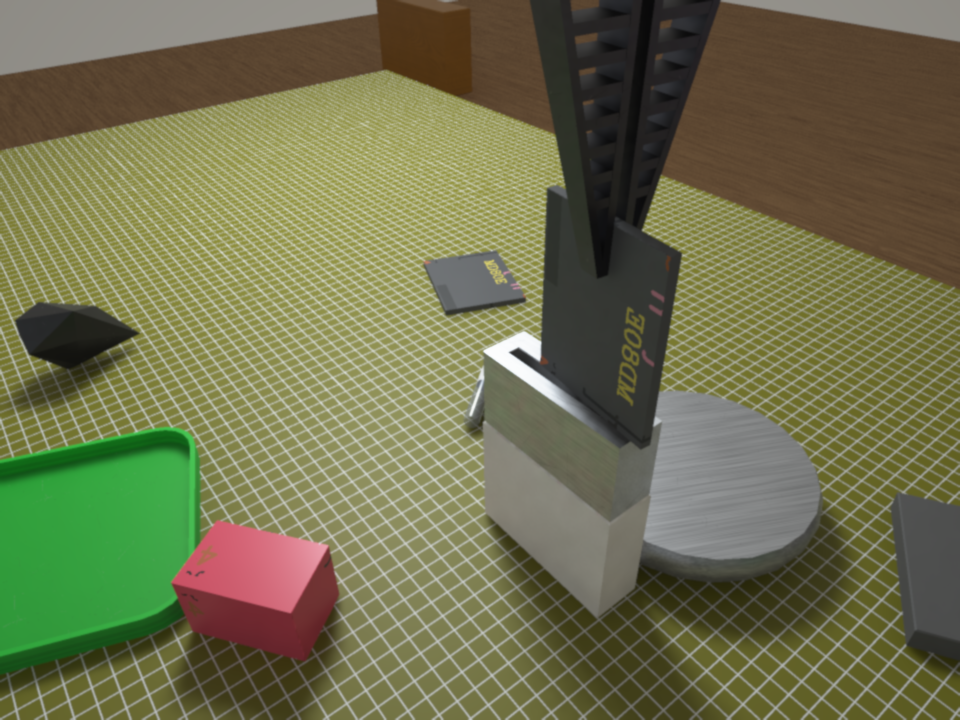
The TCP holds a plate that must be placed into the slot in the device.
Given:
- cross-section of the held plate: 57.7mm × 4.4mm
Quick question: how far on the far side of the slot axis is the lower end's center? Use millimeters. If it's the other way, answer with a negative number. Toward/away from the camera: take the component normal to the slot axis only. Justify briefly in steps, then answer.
Lower end at (591, 401), slot at (564, 384)
Gap along the axis ≈ 0.2 mm
Pushed straight in, it lands at (591, 402)
Its miss has a component of 15.5 px toward the camera
Scale that way ≈ 1.69 px/mm
Offset = 15.5 / 1.69 = 9.2 mm
Answer: -9.2
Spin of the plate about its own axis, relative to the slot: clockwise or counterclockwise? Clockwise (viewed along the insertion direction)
clockwise
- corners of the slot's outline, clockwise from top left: (508, 352), (518, 347), (627, 420), (617, 427)
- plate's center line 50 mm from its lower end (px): (602, 283)
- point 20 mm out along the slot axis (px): (567, 341)
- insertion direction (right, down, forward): [0.02, 0.80, 0.59]
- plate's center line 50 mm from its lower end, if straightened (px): (602, 283)
